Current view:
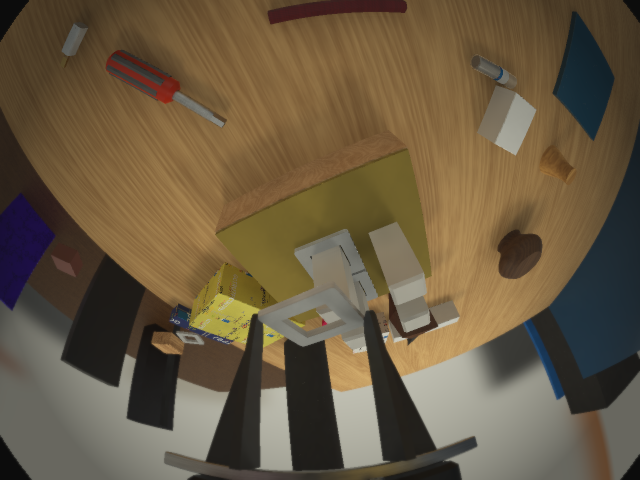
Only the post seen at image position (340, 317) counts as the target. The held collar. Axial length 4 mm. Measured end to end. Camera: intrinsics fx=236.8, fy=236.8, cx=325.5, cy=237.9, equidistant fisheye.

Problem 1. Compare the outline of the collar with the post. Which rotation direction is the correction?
Clockwise

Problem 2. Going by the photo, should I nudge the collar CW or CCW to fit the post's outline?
Nudge it 5° CW.
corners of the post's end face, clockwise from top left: (320, 314), (349, 305), (358, 319), (332, 327)
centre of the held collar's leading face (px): (314, 316)
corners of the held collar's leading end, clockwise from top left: (256, 311), (332, 279), (365, 317), (301, 341)
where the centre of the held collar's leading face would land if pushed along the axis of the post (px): (313, 299)

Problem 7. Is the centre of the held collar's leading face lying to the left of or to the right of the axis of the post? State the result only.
left
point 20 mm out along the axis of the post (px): (344, 346)
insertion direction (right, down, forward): [-0.09, -0.62, 0.78]
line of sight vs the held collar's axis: 59°

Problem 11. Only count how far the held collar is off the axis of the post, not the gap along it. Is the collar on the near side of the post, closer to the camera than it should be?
Yes

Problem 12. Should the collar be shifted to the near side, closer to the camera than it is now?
No
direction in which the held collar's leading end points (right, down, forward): [-0.13, -0.64, 0.76]

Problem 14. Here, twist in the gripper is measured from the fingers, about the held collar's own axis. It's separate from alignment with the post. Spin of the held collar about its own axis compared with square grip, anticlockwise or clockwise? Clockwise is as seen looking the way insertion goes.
anticlockwise
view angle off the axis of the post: 58°
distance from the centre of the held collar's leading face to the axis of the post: 25 mm
